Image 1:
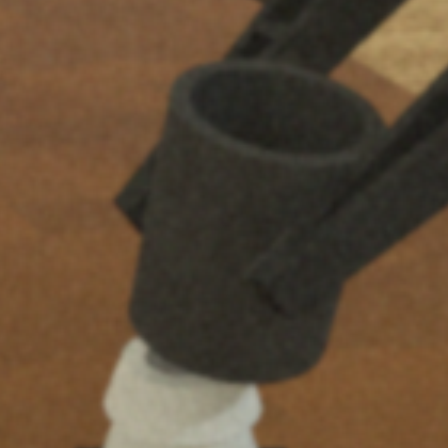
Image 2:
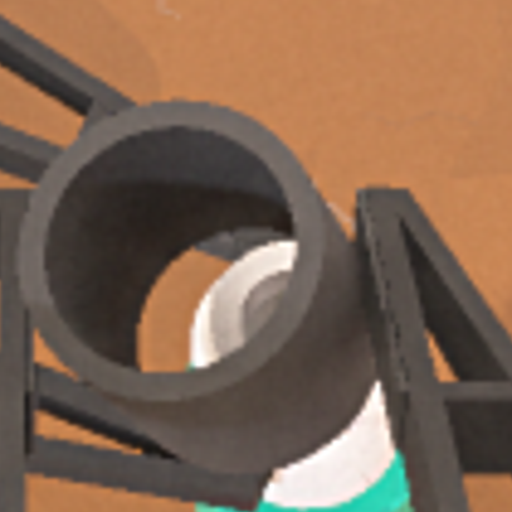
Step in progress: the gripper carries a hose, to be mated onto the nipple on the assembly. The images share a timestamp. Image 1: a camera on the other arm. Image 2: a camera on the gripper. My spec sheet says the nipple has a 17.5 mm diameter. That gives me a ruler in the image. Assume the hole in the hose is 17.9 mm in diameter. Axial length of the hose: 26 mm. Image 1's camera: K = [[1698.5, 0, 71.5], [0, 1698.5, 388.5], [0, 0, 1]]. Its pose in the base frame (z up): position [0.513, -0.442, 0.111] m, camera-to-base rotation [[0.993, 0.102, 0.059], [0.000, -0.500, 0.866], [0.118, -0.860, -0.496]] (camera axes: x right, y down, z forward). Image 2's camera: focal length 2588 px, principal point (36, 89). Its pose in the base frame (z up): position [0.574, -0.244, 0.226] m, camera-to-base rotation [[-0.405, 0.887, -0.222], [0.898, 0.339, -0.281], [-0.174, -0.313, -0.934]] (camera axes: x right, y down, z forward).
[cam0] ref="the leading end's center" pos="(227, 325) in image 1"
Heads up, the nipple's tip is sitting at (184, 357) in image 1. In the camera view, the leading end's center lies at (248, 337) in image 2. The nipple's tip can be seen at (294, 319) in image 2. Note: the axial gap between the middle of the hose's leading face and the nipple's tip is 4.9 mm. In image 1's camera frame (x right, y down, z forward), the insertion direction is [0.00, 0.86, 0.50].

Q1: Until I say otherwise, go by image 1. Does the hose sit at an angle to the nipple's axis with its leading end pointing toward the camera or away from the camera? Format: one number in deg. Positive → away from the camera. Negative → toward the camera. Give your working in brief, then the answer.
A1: If it were straight, the hose would be seen about 62° from end-on
It's seen about 57° from end-on
Its back end leans 62 - 57 = 5° toward the camera, so its leading end points away from the camera
Answer: 5

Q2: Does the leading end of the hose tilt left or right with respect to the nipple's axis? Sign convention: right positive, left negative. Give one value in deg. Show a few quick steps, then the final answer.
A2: Leading end at (227, 325)
20 mm back along its center line: (265, 164)
If it were straight, that would be at (235, 152)
The difference has a component of 29.7 px right
At about 9.88 px/mm, that's 29.7 / 9.88 = 3.0 mm
Its back end leans asin(3.0 / 20) = 9° that way, so its leading end points left
Answer: -9

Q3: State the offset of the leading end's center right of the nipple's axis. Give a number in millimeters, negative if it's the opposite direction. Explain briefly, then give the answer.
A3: Leading end at (227, 325), nipple at (184, 357)
Gap along the axis ≈ 4.9 mm
Pushed straight on, it lands at (224, 365)
Its miss has a component of 41.0 px right
Scale that way ≈ 9.11 px/mm
Offset = 41.0 / 9.11 = 4.5 mm
Answer: 4.5

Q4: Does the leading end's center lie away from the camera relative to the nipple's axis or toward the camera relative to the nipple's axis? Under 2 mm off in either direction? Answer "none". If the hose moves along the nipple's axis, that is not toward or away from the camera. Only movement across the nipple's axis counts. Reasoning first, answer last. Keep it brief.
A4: Image 1: leading end at (227, 325), nipple at (184, 357)
Image 2: leading end at (248, 337), nipple at (294, 319)
Let g be the gap along the axis, d the offset away from image 1's camera, and s the offset to the right in image 1
s ≈ 4.5 mm
In image 1 it looks 3.6 mm out along the axis: 0.87 g + 0.48 d - 0.01 s = 3.6
In image 2 it looks -3.7 mm across the axis (right is positive): 0.83 d - 0.56 s = -3.7
Solving: g = 5.0 mm, d = -1.4 mm
Answer: none
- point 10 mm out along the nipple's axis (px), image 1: (187, 275)
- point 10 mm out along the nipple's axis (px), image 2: (289, 276)
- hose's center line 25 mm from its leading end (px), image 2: (172, 252)
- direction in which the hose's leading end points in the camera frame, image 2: [0.29, 0.33, 0.90]
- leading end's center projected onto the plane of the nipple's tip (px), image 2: (251, 357)
